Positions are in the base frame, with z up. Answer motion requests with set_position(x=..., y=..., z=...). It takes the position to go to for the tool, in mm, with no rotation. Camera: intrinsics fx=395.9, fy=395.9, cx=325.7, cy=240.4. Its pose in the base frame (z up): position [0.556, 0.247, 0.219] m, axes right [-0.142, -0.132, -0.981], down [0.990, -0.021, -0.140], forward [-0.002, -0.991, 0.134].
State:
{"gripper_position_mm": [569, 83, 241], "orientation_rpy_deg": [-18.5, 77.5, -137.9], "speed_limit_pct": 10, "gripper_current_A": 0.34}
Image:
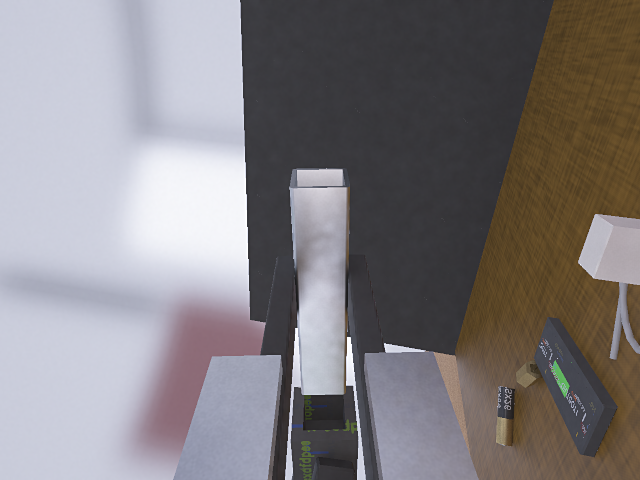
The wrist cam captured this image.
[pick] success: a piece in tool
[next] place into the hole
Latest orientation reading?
[-18.5, 77.5, -137.9]
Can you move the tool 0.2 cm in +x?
set_position(x=571, y=83, z=241)
